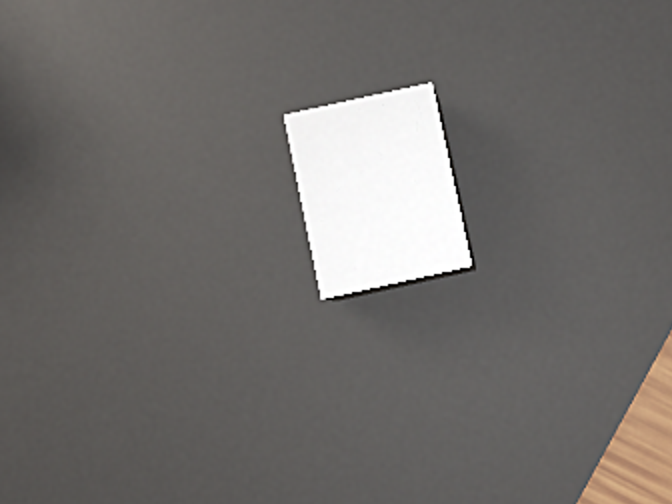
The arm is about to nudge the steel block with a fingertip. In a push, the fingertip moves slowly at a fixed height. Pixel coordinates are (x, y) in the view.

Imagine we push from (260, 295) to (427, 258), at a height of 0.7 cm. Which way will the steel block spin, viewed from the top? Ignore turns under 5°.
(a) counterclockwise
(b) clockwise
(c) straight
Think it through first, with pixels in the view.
In the view, it goes mostly right.
The center of mass is at (383, 195).
The push's line passes below the center of mass.
Pushing right, below the center of mass, turns it counterclockwise.
Answer: a
